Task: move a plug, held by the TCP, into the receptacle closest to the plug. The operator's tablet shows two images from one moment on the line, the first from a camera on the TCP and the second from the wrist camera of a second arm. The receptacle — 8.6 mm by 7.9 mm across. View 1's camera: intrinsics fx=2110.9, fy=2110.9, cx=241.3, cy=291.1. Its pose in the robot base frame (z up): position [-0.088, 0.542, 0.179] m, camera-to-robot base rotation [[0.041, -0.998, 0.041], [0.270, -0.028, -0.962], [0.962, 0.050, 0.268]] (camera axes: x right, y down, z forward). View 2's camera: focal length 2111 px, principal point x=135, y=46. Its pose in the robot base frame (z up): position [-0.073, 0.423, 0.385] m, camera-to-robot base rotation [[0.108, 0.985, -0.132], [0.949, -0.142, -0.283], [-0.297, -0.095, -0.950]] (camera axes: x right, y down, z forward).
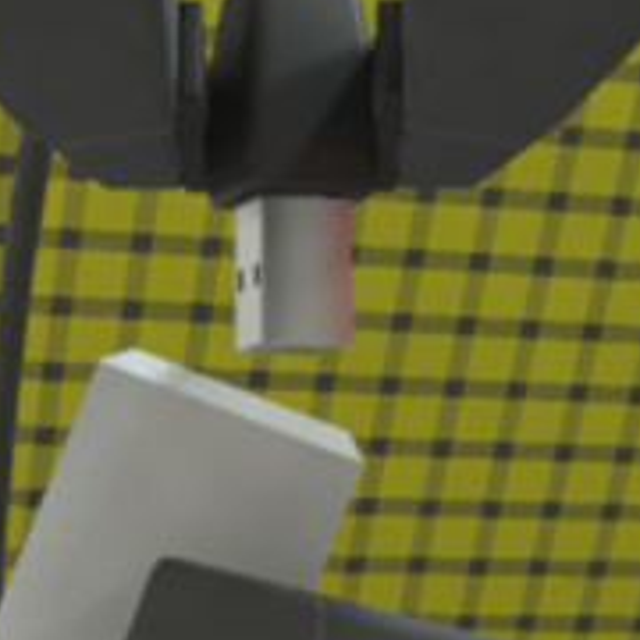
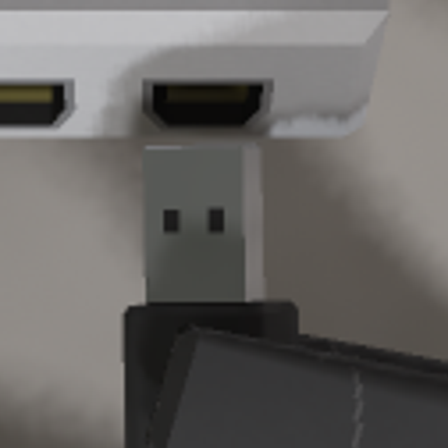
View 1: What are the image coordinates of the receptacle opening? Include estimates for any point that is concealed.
x=218, y=394
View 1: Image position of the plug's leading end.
x=291, y=350
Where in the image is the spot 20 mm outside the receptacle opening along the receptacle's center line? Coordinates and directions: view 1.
x=309, y=165
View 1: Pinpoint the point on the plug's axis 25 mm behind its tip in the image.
x=290, y=45
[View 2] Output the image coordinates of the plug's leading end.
x=208, y=146
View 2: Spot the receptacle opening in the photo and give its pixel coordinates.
x=206, y=104
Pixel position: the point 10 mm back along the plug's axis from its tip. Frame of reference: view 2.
x=211, y=277
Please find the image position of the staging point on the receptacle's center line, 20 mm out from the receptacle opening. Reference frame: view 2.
x=210, y=345
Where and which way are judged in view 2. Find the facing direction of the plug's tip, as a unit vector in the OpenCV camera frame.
[-0.02, -1.00, 0.09]
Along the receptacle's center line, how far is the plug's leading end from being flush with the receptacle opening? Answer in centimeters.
0.54 cm
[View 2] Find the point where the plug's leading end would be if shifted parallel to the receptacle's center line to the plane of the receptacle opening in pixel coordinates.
x=207, y=82
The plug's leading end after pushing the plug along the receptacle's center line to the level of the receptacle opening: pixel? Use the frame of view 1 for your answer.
x=266, y=413
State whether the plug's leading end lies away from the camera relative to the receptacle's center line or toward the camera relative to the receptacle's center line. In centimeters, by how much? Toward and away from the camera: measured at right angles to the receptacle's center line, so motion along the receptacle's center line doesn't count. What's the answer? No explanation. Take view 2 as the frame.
toward, 0.41 cm
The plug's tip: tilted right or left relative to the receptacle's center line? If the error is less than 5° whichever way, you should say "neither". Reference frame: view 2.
neither
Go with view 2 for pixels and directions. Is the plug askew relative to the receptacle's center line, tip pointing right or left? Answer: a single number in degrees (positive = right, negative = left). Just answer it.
0
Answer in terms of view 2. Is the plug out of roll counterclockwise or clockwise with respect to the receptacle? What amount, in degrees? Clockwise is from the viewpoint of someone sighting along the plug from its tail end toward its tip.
counterclockwise, 22°
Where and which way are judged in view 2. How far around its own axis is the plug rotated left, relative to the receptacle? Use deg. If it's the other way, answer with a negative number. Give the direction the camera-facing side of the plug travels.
22
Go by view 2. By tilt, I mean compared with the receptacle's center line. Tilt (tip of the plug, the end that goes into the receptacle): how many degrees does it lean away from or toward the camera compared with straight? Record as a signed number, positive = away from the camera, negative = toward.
-22°
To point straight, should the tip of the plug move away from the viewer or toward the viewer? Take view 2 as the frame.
away
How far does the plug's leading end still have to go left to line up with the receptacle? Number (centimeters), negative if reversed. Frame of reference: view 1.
0.41
